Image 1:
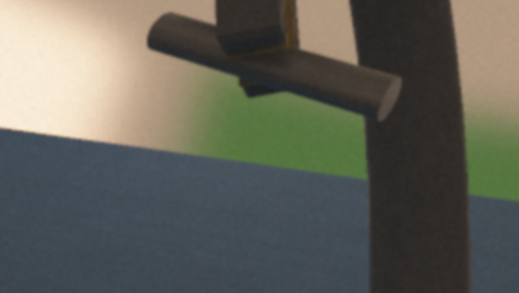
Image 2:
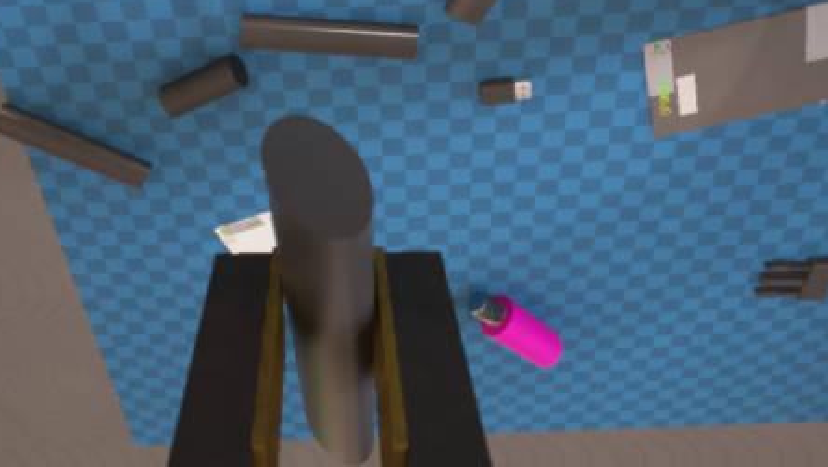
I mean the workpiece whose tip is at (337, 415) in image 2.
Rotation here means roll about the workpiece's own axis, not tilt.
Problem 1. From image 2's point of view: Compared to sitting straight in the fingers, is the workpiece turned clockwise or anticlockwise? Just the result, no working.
Anticlockwise

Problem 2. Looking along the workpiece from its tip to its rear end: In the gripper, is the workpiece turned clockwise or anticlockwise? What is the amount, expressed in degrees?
Clockwise, 29 degrees
